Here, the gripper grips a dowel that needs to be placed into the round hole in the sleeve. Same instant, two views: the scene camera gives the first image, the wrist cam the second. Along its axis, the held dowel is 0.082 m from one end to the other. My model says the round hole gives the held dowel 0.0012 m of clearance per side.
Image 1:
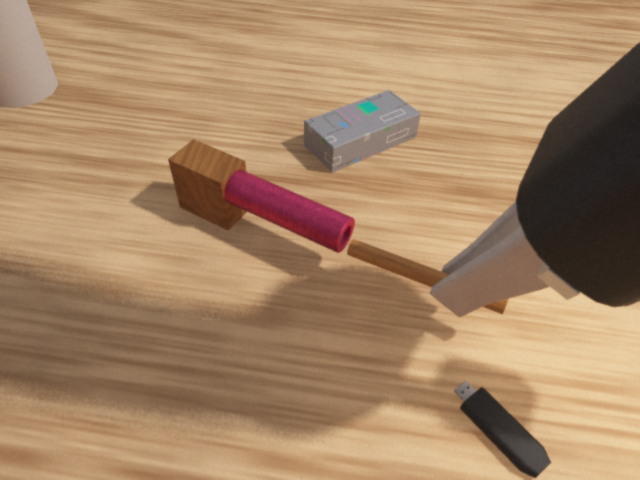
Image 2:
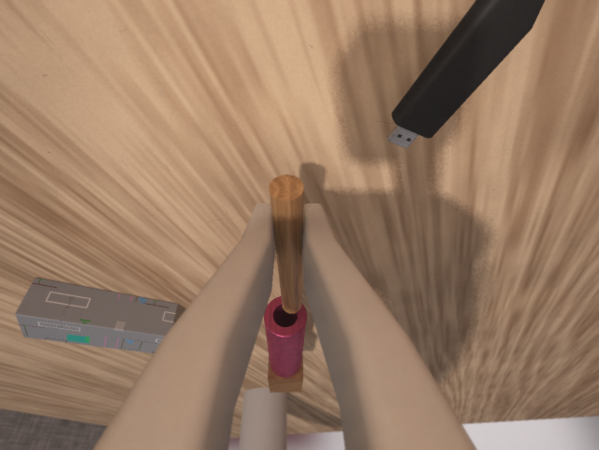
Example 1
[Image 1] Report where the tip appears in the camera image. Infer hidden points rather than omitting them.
(350, 247)
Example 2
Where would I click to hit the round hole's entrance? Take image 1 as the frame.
(346, 235)
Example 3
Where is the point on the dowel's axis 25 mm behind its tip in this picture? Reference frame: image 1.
(394, 263)
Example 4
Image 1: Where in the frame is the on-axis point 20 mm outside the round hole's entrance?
(380, 250)
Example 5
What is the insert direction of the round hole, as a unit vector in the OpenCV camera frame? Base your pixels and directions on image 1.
[-0.87, -0.39, 0.31]
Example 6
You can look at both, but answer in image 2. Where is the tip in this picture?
(291, 304)
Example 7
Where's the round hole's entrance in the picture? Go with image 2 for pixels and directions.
(285, 315)
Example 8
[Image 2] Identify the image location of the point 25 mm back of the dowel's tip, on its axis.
(290, 280)
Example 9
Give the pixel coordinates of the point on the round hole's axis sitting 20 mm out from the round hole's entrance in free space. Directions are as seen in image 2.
(285, 296)
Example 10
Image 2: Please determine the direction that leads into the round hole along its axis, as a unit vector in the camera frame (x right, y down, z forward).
[-0.03, 0.62, 0.78]
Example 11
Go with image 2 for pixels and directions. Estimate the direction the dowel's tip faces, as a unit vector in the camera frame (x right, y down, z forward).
[0.00, 0.58, 0.82]
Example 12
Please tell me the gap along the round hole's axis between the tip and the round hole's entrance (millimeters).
4.7
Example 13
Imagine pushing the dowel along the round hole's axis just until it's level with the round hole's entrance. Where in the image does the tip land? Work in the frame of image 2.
(291, 308)
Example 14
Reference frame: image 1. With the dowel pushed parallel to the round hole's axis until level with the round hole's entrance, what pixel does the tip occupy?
(343, 243)
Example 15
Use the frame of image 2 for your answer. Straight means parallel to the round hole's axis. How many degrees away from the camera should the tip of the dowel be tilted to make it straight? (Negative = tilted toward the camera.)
-3°
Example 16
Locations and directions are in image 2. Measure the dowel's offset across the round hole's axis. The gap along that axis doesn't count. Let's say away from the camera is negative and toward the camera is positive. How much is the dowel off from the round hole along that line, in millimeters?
-3.4 mm
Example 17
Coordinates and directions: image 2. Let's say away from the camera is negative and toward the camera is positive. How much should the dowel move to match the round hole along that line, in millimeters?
+3.4 mm
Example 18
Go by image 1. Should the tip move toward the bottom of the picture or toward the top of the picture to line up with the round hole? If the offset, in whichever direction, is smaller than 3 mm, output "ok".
up
